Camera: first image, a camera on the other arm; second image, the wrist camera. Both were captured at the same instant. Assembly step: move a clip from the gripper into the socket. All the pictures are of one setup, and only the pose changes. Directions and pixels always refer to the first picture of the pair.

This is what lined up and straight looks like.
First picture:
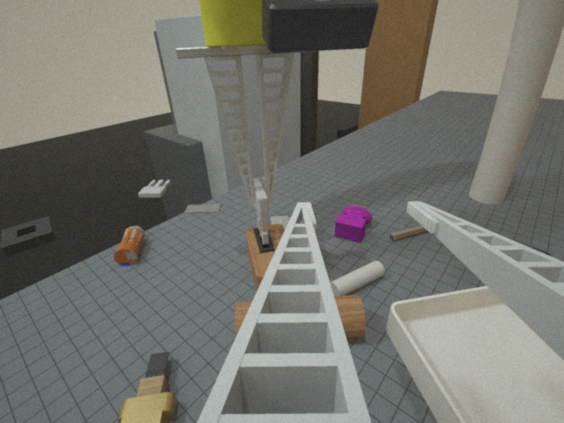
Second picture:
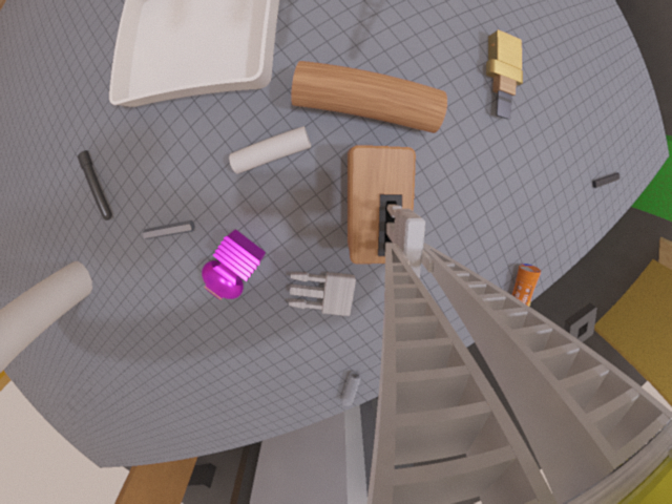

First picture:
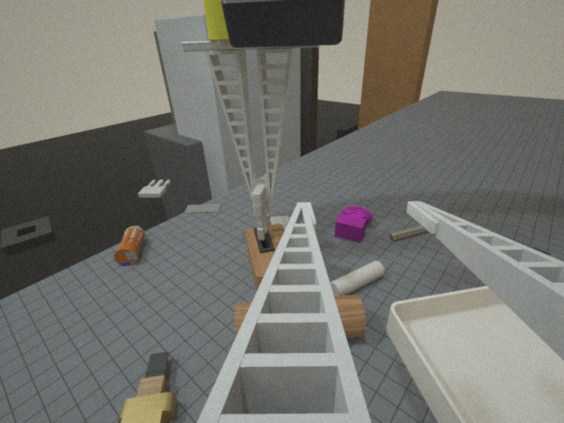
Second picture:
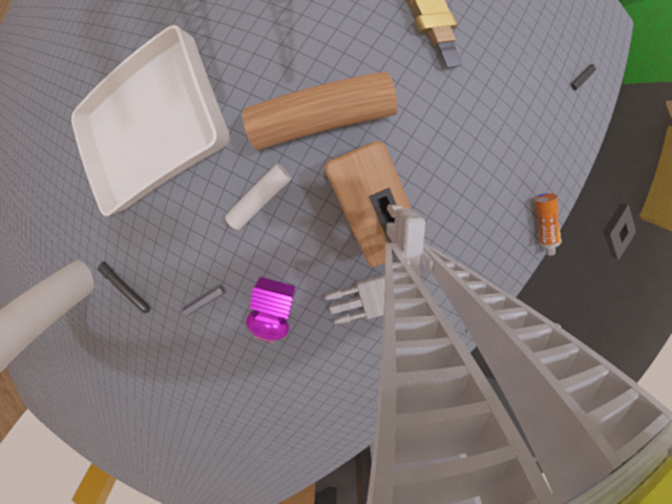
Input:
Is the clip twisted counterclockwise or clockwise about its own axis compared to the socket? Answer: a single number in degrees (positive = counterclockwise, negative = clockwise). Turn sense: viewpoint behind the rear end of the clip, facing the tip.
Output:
-24
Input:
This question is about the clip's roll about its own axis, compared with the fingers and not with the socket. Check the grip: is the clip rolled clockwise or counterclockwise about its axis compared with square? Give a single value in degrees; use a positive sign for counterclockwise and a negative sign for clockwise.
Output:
0
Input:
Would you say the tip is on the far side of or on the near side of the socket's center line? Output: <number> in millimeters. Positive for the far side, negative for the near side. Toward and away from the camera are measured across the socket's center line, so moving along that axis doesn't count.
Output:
2
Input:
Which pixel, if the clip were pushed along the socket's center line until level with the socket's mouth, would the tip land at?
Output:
(265, 236)

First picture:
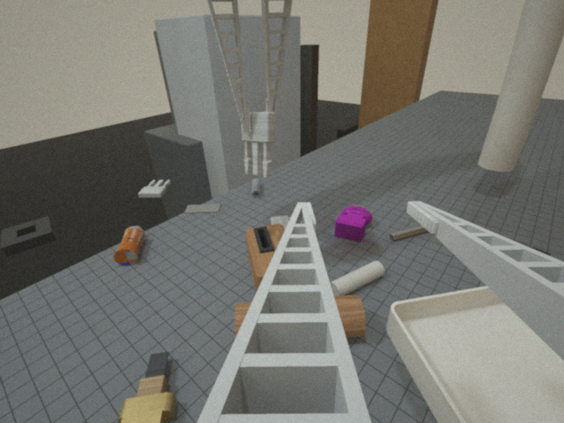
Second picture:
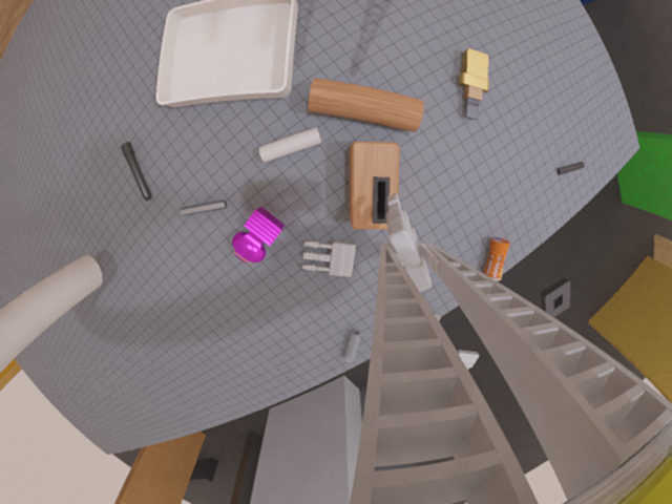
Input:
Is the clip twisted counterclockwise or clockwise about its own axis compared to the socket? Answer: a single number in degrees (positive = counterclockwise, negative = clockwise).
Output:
29
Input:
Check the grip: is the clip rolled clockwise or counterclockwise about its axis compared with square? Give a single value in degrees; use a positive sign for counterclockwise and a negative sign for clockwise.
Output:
30
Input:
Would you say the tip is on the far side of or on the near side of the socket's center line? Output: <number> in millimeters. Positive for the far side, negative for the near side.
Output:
-4
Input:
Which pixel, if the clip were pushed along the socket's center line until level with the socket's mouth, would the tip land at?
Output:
(263, 240)

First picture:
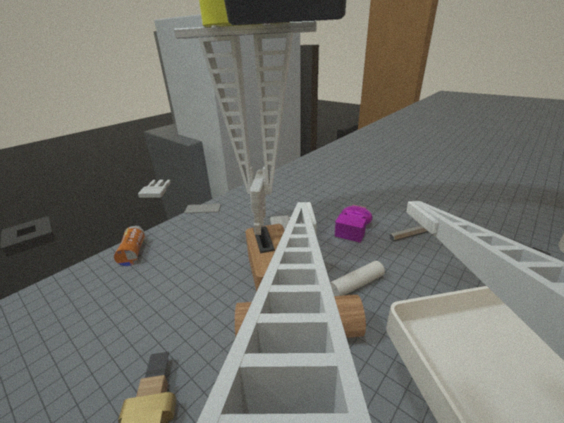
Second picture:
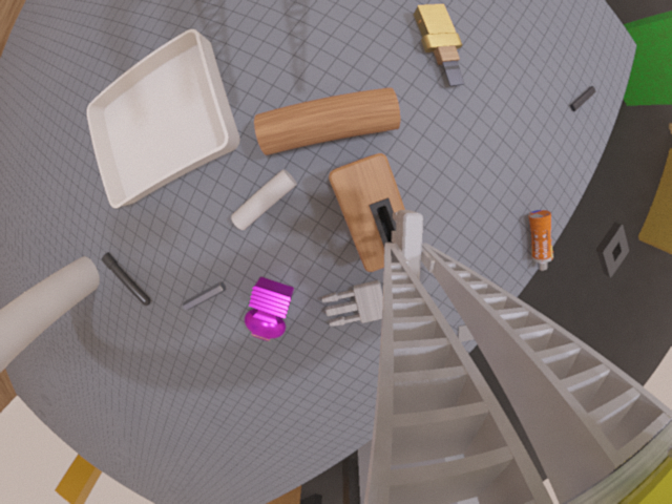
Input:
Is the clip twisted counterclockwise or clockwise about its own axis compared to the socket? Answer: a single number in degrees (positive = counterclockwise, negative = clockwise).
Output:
-21
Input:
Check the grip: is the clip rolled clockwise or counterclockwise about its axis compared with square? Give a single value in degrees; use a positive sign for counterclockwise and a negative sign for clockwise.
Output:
0
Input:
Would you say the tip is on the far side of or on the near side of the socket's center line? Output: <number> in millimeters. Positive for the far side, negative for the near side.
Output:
1
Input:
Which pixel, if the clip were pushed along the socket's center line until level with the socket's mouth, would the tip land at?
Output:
(261, 237)

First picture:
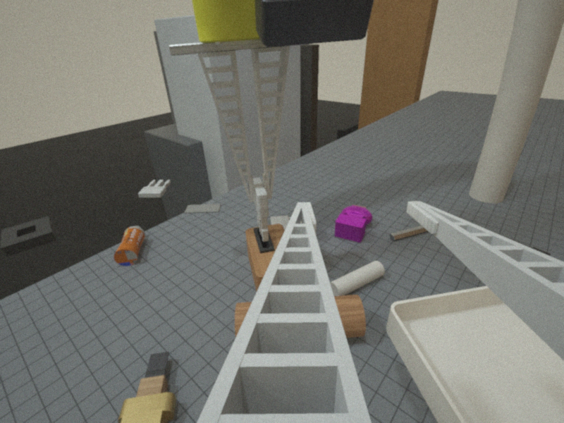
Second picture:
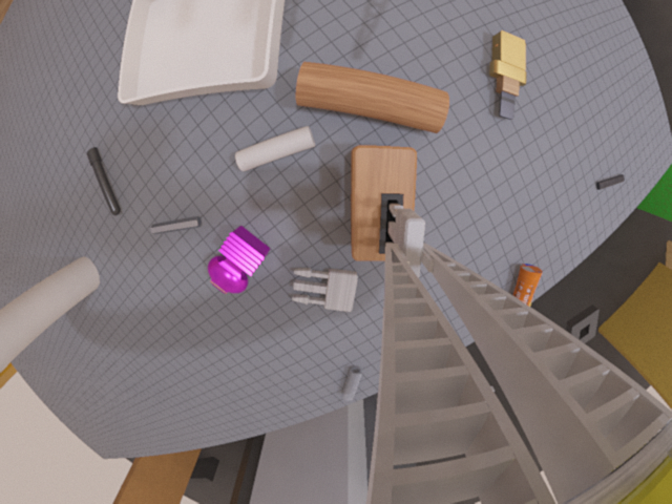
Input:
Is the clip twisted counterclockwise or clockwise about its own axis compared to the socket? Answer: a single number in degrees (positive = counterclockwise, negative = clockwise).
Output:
0
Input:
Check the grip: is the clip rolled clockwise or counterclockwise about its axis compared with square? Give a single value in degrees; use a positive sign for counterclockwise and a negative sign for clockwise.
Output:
0
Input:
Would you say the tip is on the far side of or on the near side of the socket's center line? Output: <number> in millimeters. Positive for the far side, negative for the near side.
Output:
0
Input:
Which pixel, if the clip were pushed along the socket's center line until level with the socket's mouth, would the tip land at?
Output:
(263, 238)

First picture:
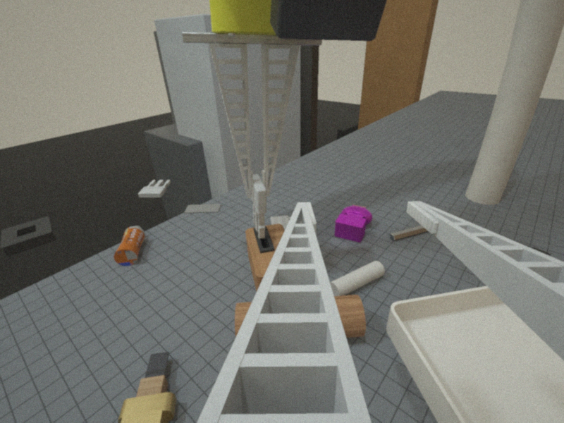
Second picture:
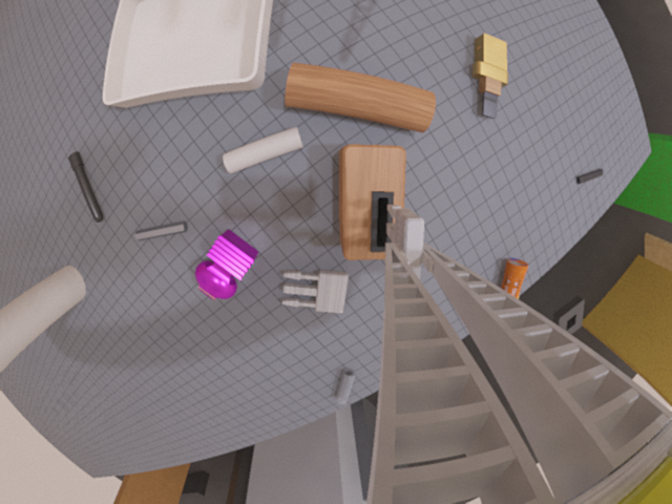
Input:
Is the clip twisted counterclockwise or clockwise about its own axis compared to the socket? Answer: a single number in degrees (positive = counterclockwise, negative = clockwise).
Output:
1
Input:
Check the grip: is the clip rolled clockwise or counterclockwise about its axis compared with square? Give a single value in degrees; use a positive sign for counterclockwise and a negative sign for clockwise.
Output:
1
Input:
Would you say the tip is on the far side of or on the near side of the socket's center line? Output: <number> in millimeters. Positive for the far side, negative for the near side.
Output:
0
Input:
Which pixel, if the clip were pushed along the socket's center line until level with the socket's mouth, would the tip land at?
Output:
(259, 238)
